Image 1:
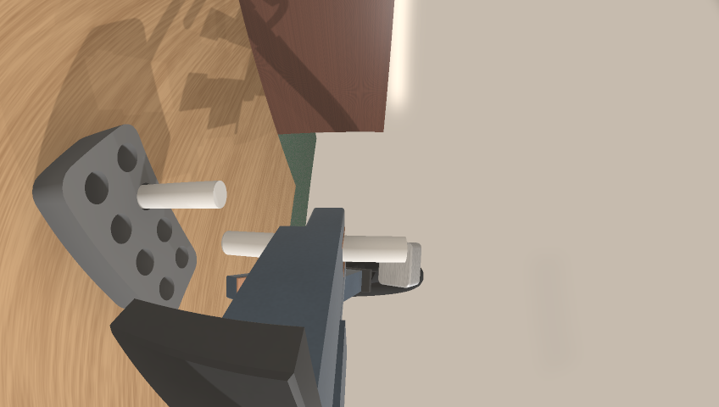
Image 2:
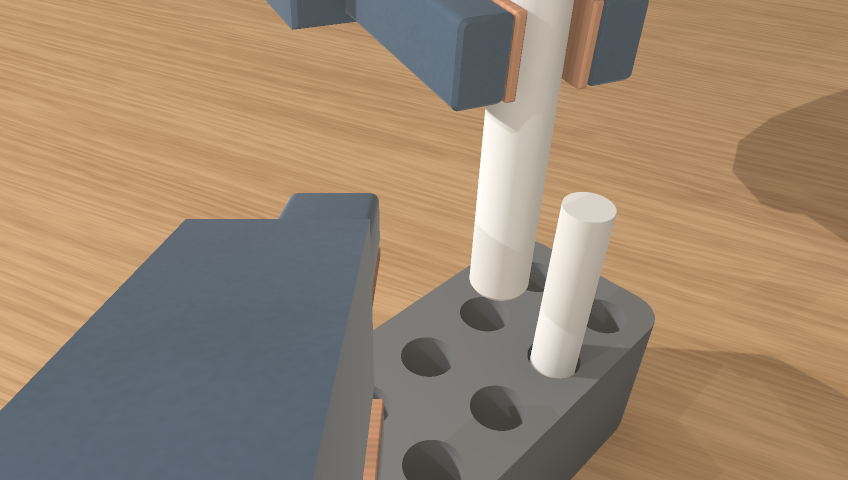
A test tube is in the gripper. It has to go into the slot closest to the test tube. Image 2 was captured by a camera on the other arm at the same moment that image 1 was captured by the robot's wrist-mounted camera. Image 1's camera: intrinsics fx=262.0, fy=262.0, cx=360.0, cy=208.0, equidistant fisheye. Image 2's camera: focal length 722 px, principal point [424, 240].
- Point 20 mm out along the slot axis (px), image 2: [508, 353]

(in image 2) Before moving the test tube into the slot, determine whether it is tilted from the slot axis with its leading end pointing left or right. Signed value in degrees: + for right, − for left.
1
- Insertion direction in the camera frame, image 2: [-0.05, 0.80, 0.60]
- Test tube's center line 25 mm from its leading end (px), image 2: [510, 186]
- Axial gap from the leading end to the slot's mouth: 44 mm
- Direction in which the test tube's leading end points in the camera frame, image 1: [-1.00, -0.02, -0.01]
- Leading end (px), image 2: [498, 282]
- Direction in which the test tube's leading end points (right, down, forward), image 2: [-0.03, 0.79, 0.61]
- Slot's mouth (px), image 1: [164, 229]
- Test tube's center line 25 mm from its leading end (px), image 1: [269, 245]
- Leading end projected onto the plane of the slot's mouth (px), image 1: [167, 238]
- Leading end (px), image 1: [226, 242]

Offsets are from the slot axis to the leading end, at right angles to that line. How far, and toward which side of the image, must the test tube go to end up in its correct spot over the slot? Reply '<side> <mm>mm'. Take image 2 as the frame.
right 5mm

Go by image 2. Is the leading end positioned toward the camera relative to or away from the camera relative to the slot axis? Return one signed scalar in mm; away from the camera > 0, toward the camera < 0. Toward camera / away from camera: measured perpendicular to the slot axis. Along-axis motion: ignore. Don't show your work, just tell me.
-3
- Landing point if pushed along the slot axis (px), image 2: [478, 414]
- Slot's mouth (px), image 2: [498, 407]

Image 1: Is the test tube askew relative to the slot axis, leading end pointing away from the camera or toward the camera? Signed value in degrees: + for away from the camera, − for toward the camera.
-1
